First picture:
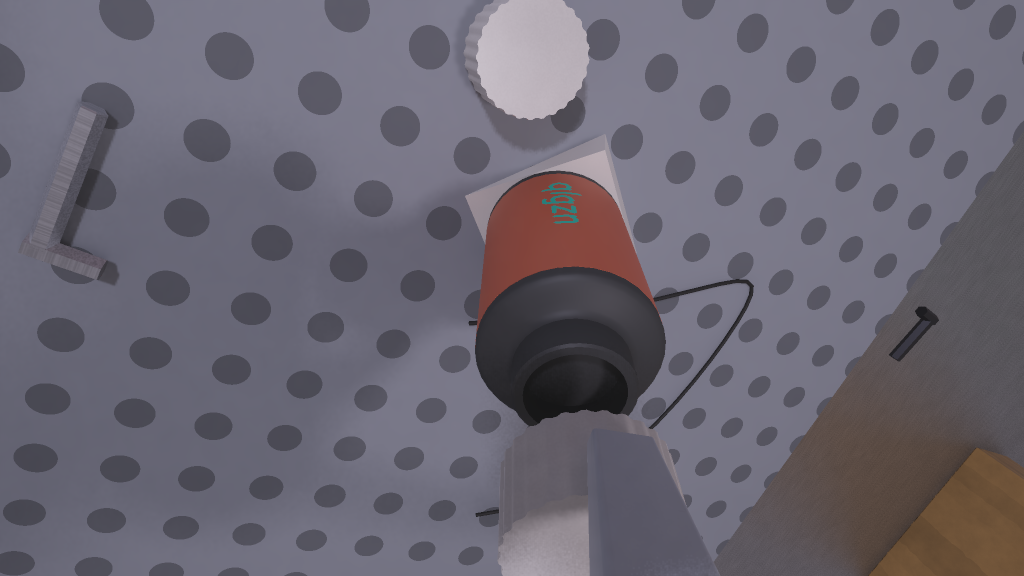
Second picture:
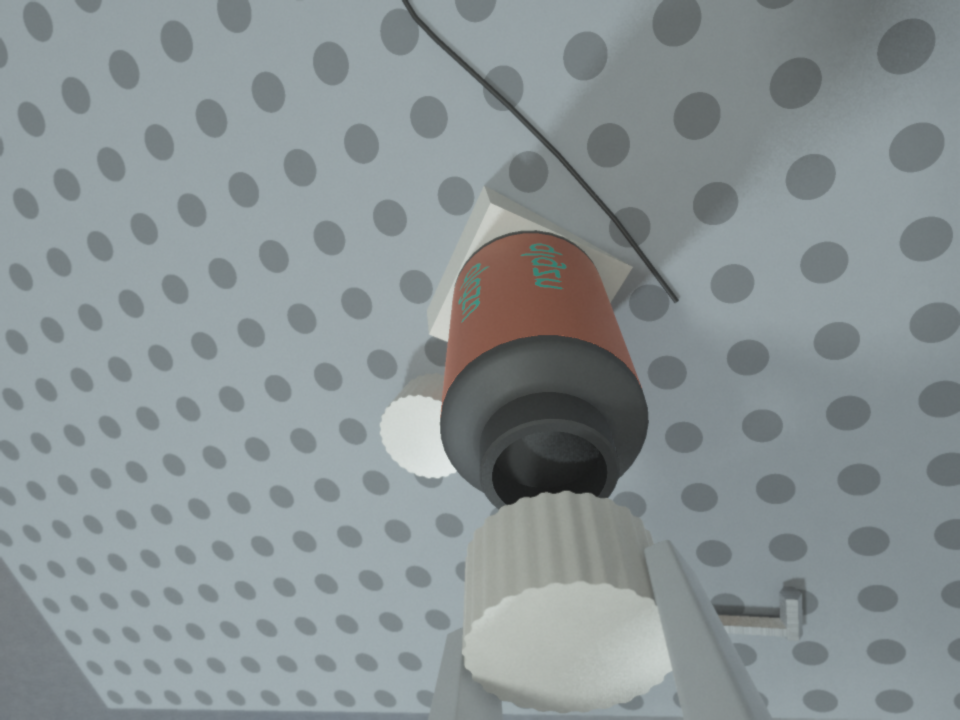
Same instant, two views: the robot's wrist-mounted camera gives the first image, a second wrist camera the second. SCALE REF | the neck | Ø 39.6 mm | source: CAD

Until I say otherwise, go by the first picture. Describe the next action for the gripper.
It's lined up and straight, so slide it straight on.
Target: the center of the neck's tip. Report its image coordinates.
[575, 395]
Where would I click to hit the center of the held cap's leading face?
[585, 472]
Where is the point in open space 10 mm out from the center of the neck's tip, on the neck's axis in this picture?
[578, 419]
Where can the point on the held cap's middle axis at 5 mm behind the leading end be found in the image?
[587, 488]
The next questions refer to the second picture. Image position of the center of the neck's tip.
[549, 476]
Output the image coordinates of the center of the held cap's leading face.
[559, 560]
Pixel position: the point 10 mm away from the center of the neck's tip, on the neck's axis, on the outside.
[552, 502]
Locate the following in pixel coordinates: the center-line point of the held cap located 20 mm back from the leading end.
[568, 635]
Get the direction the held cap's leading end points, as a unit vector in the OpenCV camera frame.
[0.01, -0.53, 0.85]
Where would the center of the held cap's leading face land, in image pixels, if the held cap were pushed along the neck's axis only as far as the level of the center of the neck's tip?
[549, 476]
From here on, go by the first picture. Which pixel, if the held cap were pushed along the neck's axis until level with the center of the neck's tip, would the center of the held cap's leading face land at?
[575, 395]
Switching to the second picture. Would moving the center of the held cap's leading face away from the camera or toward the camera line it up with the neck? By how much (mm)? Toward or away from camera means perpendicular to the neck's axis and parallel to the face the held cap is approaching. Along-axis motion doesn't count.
Away, 0.1 mm
